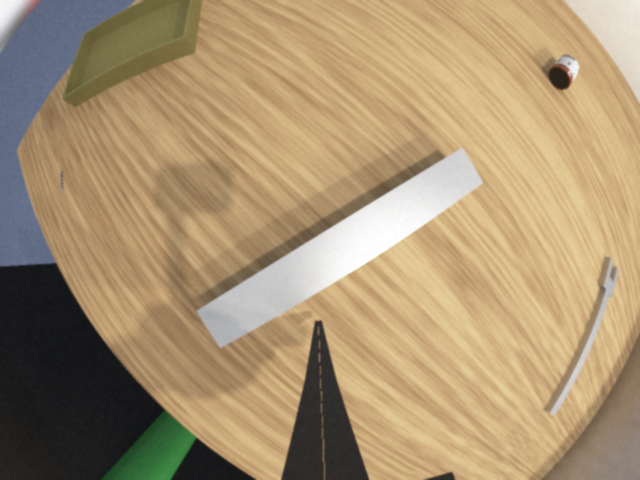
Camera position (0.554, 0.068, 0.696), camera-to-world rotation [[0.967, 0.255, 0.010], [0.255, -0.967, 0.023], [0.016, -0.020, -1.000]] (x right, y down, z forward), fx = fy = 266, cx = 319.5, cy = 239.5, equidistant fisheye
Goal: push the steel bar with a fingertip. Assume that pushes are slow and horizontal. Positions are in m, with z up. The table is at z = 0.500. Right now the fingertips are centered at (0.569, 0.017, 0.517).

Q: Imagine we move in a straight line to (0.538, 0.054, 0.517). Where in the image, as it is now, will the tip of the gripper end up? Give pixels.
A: (287, 259)

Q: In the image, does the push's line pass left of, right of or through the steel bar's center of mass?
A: Left of it

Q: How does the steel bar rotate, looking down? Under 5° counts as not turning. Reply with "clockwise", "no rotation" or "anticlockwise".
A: clockwise

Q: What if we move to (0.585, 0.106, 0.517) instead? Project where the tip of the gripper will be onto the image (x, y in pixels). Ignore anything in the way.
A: (373, 204)

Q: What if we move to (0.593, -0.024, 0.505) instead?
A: (334, 371)

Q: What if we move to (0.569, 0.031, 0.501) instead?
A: (322, 299)
